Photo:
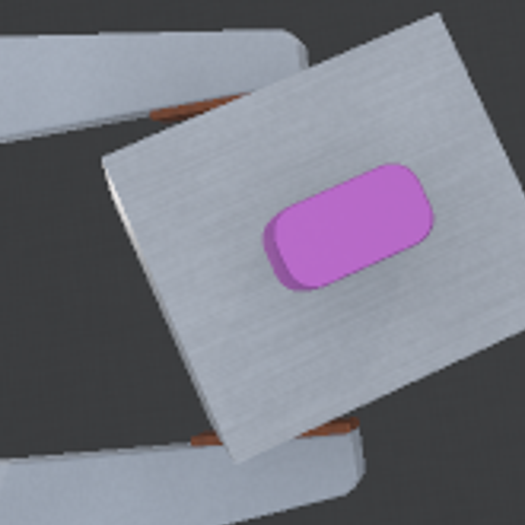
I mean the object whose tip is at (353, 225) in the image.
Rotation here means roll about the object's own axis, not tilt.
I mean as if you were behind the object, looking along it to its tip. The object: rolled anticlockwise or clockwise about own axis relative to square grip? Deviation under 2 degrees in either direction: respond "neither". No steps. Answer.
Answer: clockwise
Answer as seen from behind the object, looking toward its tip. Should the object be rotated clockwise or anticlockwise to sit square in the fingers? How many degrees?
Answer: anticlockwise, 16 degrees
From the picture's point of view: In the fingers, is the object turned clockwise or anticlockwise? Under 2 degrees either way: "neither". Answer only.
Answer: anticlockwise
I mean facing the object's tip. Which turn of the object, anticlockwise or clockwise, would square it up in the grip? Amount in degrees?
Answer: clockwise, 16 degrees
